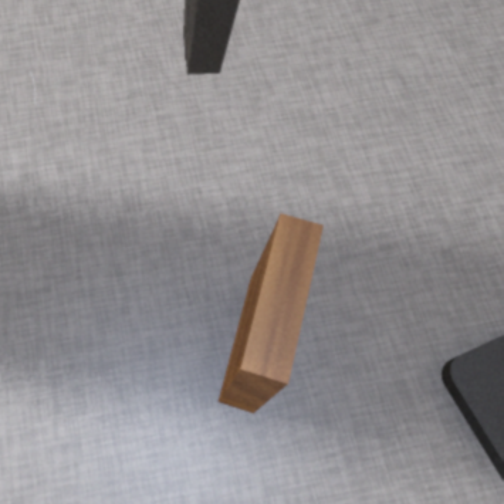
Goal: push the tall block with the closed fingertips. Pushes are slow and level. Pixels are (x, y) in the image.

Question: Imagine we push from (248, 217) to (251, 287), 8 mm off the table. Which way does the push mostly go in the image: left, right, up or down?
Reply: down

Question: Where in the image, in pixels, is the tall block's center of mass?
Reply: (266, 321)

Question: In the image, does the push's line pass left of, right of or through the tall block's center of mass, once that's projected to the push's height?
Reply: Through it

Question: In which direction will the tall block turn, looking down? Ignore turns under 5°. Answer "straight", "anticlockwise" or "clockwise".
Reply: straight
